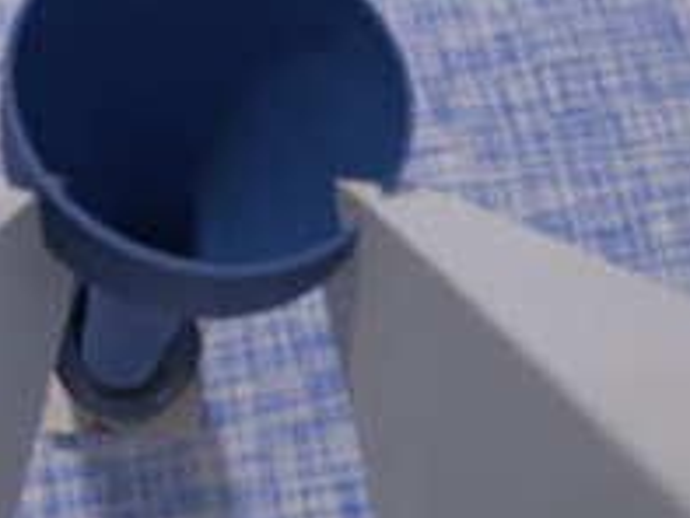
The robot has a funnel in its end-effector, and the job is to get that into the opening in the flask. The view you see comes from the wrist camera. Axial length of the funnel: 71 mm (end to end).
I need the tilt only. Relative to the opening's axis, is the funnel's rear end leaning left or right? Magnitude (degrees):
right, 7.3°

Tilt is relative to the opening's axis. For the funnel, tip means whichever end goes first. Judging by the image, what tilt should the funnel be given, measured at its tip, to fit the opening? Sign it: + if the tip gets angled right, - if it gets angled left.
7.3°

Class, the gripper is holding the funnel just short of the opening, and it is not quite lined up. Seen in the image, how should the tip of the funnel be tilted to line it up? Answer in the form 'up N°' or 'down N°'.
up 15.5°

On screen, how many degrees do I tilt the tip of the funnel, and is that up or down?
15.5°, up

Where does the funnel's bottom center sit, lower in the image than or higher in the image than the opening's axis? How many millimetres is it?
lower, 4.1 mm

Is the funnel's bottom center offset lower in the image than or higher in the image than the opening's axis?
lower

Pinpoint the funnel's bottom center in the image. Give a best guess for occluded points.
[121, 348]

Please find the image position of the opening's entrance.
[123, 321]

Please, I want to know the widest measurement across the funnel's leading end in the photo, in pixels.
78 px

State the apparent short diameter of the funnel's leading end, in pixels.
75 px

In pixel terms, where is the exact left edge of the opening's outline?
[70, 321]

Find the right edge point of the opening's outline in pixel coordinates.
[176, 321]

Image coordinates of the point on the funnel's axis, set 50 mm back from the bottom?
[177, 179]

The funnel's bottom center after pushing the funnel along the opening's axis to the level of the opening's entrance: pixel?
[122, 352]

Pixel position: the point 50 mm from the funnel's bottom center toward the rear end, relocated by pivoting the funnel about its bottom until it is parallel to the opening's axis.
[115, 309]
